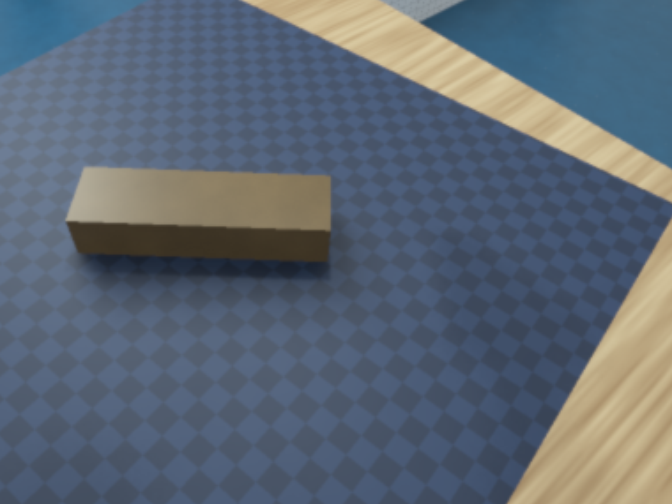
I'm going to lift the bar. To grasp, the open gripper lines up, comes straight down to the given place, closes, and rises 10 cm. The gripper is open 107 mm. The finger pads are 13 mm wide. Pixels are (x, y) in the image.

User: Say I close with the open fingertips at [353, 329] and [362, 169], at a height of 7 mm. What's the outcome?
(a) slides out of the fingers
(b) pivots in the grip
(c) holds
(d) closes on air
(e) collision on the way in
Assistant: d
